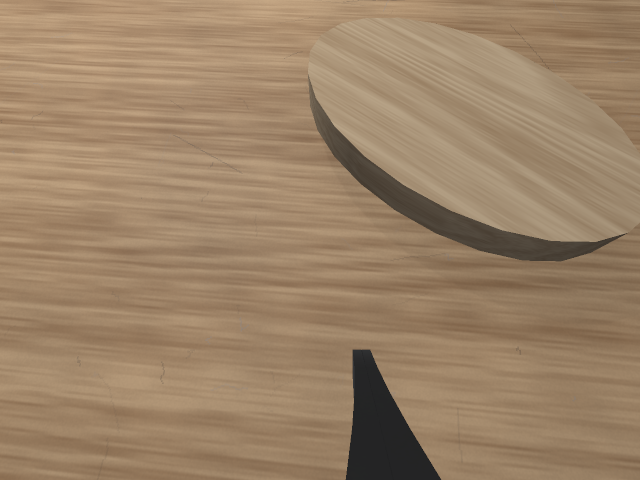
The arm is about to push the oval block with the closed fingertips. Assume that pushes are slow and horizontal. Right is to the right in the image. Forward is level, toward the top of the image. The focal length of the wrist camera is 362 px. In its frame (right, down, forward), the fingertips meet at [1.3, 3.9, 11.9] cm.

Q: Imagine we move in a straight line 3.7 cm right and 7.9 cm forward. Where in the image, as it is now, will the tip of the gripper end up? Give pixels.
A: [444, 155]

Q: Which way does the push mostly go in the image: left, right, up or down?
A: up

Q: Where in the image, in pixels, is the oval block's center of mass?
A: [455, 129]

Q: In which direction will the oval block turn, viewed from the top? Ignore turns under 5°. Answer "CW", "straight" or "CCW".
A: straight

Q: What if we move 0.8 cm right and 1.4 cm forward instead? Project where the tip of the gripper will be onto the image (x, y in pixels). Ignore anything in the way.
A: [381, 317]

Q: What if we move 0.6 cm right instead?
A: [379, 359]
